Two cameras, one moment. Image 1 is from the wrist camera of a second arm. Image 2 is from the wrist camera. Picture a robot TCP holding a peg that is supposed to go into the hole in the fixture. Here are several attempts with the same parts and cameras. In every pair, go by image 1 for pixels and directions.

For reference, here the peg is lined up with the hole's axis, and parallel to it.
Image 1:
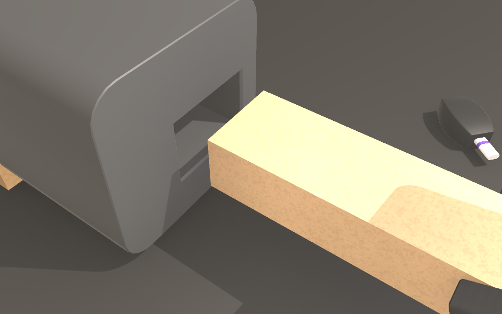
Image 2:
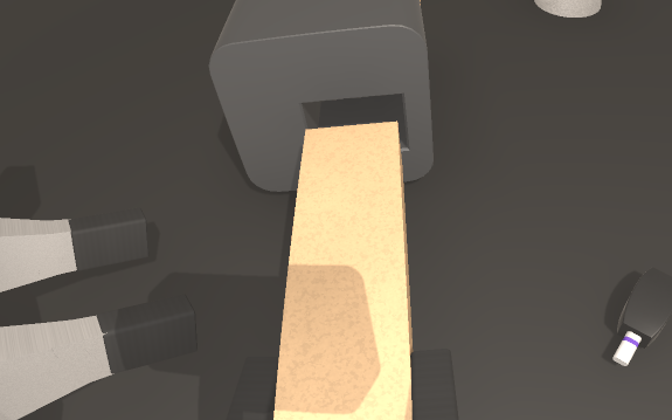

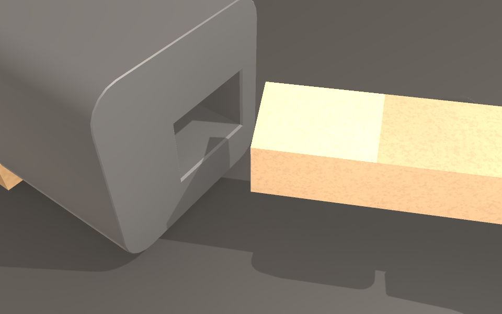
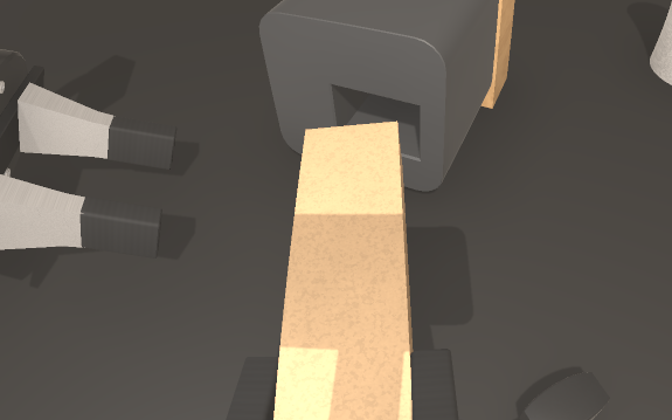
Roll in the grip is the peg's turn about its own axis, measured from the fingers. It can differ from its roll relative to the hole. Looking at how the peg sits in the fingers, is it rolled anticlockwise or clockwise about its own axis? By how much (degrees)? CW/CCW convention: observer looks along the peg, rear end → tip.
0°
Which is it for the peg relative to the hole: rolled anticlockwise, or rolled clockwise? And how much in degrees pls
3° anticlockwise
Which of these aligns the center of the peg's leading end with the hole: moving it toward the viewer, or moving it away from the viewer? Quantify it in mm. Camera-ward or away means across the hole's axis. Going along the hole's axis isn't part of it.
1.7 mm away
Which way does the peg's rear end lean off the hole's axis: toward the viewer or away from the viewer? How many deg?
18° away
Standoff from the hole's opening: 19.3 mm

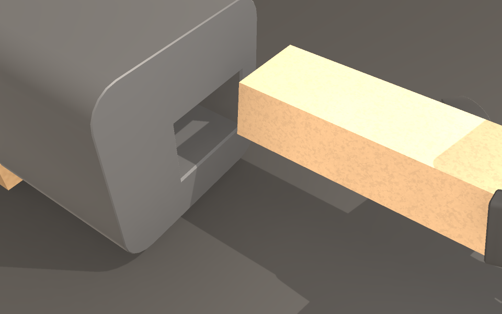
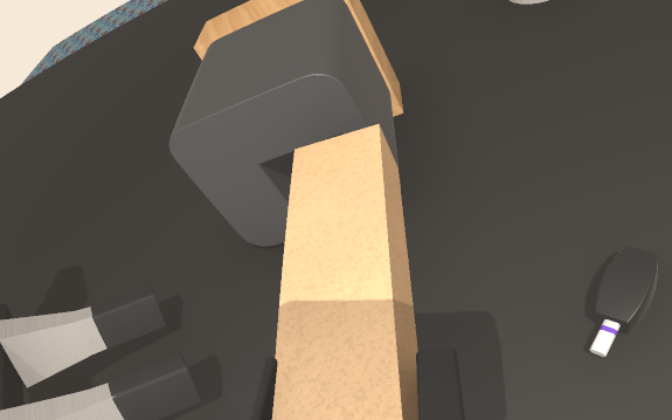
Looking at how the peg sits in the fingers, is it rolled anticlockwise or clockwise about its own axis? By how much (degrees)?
13° anticlockwise
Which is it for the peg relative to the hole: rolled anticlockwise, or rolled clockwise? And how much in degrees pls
4° clockwise
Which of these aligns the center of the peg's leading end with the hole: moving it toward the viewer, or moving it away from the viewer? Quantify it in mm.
6.1 mm toward
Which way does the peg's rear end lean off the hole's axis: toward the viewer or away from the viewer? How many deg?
0°
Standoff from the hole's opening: 10.1 mm

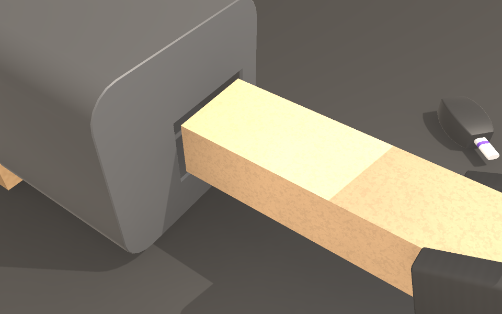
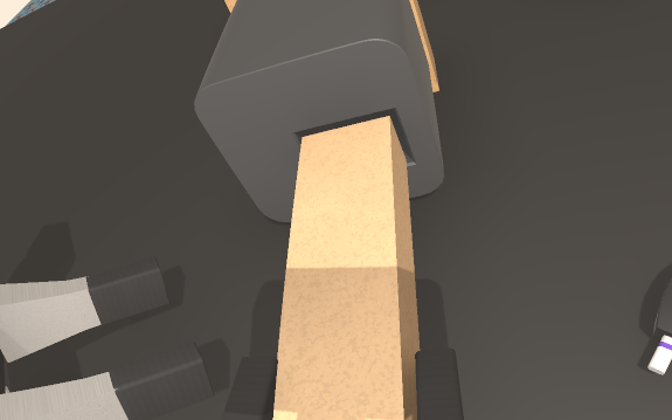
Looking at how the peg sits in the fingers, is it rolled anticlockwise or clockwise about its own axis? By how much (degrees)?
11° anticlockwise
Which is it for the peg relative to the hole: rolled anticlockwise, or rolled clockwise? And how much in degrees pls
0°
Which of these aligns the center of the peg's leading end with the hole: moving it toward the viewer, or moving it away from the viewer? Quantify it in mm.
0.2 mm away
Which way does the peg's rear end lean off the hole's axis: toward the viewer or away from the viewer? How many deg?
0°
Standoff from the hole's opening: 0.2 mm

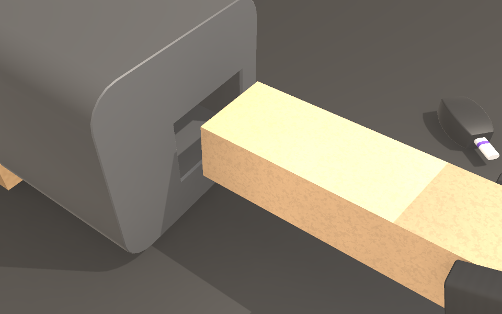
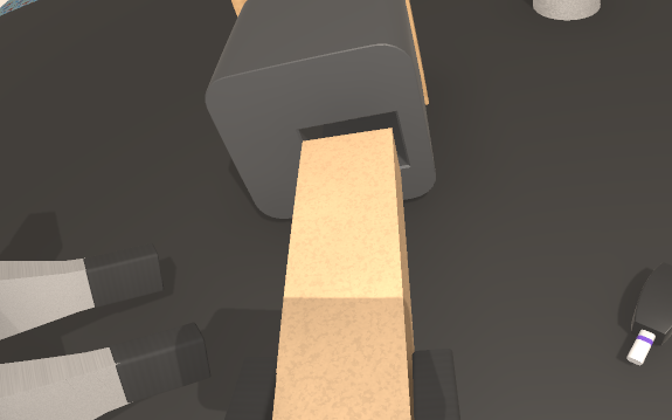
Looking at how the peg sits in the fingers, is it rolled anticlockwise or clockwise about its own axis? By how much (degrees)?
4° anticlockwise
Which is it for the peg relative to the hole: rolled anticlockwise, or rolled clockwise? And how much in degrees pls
2° clockwise
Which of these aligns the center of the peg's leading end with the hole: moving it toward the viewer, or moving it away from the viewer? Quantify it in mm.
2.2 mm away
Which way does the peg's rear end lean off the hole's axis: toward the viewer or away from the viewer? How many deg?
0°
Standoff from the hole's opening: 8.5 mm

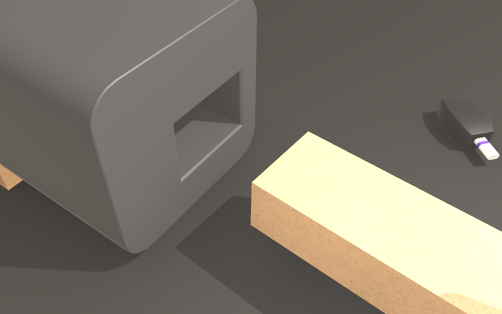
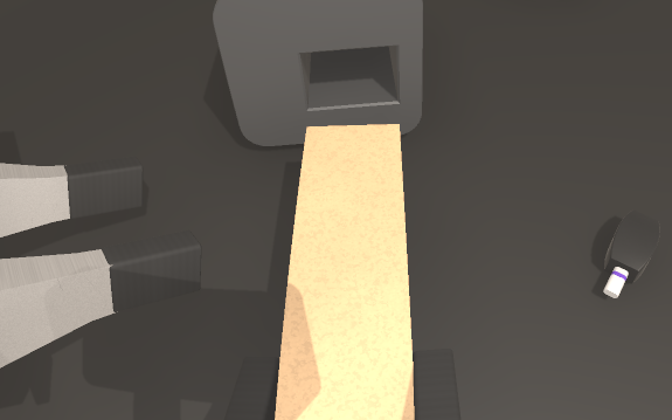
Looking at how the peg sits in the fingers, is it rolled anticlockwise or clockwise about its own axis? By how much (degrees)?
4° clockwise
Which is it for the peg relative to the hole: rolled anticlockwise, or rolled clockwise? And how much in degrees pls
1° clockwise
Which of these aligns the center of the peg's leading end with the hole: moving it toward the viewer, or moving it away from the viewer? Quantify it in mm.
6.9 mm toward
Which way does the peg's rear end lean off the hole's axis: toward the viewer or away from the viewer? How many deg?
2° toward
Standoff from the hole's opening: 30.0 mm
